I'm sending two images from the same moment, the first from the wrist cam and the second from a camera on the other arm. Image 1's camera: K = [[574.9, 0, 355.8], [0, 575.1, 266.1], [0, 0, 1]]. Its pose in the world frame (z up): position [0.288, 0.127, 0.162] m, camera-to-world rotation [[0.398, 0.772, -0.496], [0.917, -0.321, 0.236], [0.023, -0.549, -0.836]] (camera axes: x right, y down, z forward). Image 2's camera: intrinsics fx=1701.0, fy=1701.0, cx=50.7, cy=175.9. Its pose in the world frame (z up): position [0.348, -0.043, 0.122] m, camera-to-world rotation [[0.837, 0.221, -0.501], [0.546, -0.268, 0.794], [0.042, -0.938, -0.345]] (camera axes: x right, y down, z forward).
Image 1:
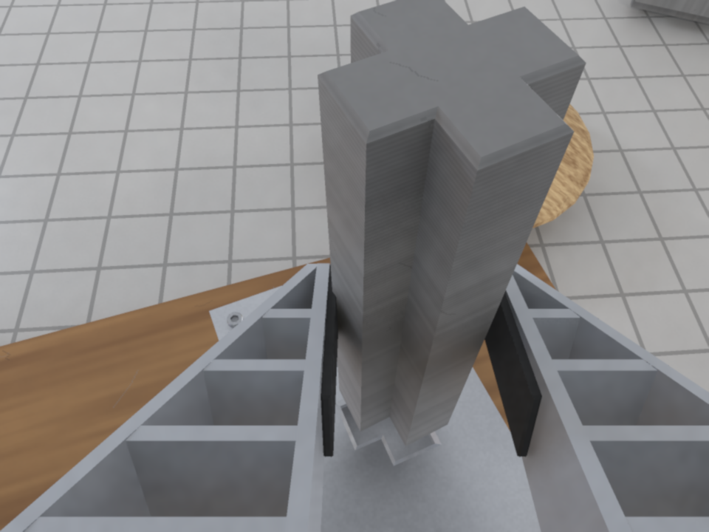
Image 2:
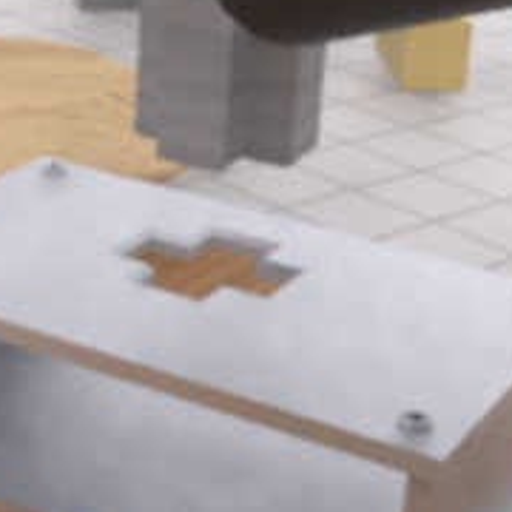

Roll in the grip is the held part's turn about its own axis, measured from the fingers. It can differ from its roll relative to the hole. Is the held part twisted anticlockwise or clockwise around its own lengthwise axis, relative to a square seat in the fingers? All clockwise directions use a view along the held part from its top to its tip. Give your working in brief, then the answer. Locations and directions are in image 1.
Across its tip, its midline runs from [352, 410] to [442, 365]
Square in the fingers, that would run from [346, 387] to [450, 387]
So it's rolled about 27° anticlockwise
=> anticlockwise
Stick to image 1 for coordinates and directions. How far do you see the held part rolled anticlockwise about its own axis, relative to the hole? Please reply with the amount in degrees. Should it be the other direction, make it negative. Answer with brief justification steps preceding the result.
Across its tip, its midline runs from [352, 410] to [442, 365]
Matched to the hole, that would run from [351, 407] to [444, 368]
So it's rolled about 3° anticlockwise
=> +3
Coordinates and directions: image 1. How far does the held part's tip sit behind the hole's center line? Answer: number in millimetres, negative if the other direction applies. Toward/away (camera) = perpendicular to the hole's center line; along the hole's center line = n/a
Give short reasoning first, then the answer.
Image 1: tip at [398, 387], hole at [393, 405]
Image 2: tip at [224, 143], hole at [205, 261]
Let g be the gap along the axis, d the offset away from image 1's camera, and s the offset to the right in image 1
s ≈ 0.2 mm
In image 1 it looks 3.8 mm out along the axis: 0.35 g + 0.94 d = 3.8
In image 2 it looks 16.2 mm out along the axis: 0.92 g + 0.35 d + 0.17 s = 16.2
Solving: g = 18.7 mm, d = -2.9 mm
=> -2.9
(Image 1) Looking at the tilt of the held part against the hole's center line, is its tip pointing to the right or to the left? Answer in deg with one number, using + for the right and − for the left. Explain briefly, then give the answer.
Tip at [398, 387]
50 mm back along its center line: [421, 254]
If it were straight, that would be at [429, 251]
The difference has a component of 7.2 px to the left
At about 7.33 px/mm, that's 7.2 / 7.33 = 1.0 mm
Its top leans asin(1.0 / 50) = 1° that way, so its tip points to the right
=> +1
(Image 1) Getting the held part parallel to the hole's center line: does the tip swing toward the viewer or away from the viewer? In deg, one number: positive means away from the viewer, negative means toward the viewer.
-1
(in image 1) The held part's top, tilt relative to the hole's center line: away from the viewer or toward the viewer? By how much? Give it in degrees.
toward, 1°
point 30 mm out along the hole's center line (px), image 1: [405, 352]
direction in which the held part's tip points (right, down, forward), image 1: [0.00, 0.54, 0.84]
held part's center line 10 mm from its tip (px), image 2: [229, 73]
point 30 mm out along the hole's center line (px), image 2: [221, 57]
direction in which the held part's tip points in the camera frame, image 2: [-0.03, 0.93, 0.36]
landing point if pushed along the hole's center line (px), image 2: [214, 269]
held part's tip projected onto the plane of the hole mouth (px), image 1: [392, 416]
